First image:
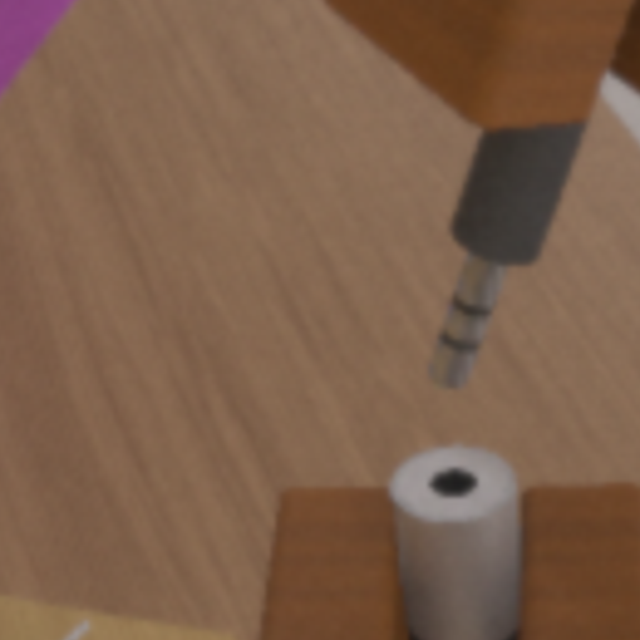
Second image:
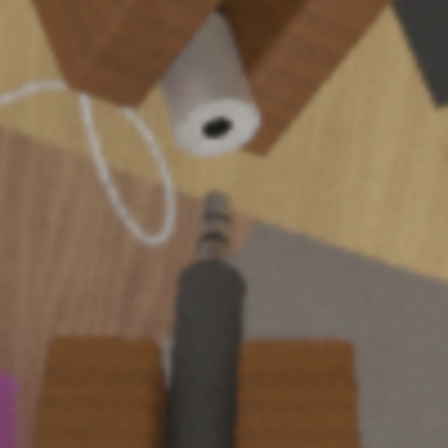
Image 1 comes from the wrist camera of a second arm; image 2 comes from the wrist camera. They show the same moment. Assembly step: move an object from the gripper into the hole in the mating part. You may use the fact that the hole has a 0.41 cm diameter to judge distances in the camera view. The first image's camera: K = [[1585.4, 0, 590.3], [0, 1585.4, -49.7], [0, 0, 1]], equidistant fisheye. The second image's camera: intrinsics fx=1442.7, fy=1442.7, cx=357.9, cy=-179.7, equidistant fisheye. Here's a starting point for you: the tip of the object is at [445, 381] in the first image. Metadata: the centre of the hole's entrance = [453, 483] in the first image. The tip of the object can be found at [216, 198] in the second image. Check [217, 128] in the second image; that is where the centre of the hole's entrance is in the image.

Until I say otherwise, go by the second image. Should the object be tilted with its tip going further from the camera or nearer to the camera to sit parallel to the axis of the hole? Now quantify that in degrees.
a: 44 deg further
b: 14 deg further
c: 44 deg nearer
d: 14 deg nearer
d

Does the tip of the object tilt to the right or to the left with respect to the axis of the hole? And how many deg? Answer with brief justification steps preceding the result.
Tip at [216, 198]
30 mm back along its center line: [204, 394]
If it were straight, that would be at [286, 417]
The difference has a component of 68.7 px to the left
At about 9.62 px/mm, that's 68.7 / 9.62 = 7.1 mm
Its tail end leans asin(7.1 / 30) = 14° that way, so its tip points to the right
=> 14 deg right

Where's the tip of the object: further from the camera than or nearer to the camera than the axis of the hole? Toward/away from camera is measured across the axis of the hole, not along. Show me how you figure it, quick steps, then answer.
The second image: tip at [216, 198], hole at [217, 128]
The first image: tip at [445, 381], hole at [453, 483]
Let g be the gap along the axis, d the offset away from the second image's camera, and s the offset to the right in the second image
s ≈ -2.6 mm
In the second image it looks 7.9 mm out along the axis: 0.79 g + 0.61 d + 0.01 s = 7.9
In the first image it looks 0.1 mm across the axis (right is positive): -0.7 d - 0.71 s = 0.1
Solving: g = 8.1 mm, d = 2.5 mm
=> further

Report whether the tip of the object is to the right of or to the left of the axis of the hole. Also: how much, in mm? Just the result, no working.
2.6 mm left
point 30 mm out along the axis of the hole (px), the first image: [429, 167]
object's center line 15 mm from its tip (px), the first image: [498, 230]
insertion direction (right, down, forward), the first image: [0.02, 0.94, 0.33]
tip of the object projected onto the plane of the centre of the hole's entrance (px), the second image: [200, 146]
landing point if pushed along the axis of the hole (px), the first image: [451, 457]
